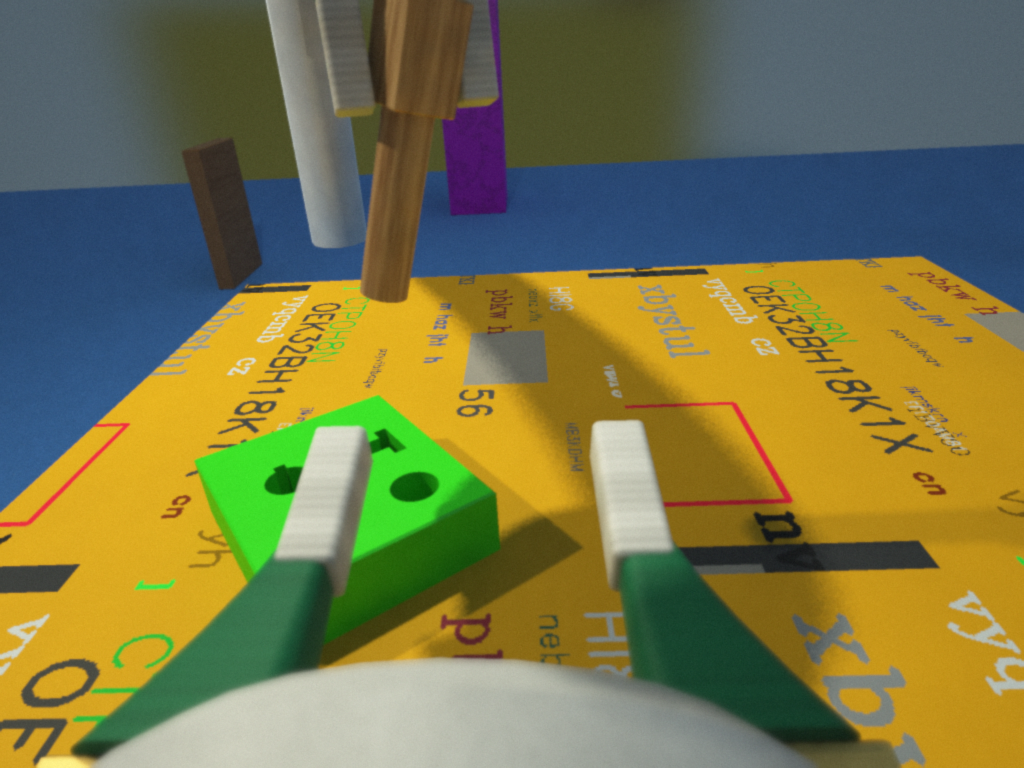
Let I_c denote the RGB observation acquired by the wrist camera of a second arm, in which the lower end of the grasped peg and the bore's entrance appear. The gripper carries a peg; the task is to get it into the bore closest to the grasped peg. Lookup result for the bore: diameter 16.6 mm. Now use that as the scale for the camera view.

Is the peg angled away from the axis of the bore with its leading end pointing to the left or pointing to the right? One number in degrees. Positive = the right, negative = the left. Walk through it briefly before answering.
Leading end at x=383, y=293
50 mm back along its center line: x=408, y=109
If it were straight, that would be at x=355, y=105
The difference has a component of 51.6 px to the right
At about 4.01 px/mm, that's 51.6 / 4.01 = 12.9 mm
Its top leans asin(12.9 / 50) = 15° that way, so its leading end points to the left
Answer: -15
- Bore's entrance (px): x=414, y=486
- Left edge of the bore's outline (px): x=389, y=490
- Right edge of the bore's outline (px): x=439, y=482
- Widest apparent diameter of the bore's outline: 50 px
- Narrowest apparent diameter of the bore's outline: 29 px
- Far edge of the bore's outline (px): x=412, y=472
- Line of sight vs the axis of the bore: 54°
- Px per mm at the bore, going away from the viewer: 1.8
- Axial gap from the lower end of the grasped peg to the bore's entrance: 67.9 mm
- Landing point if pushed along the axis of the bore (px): x=412, y=484
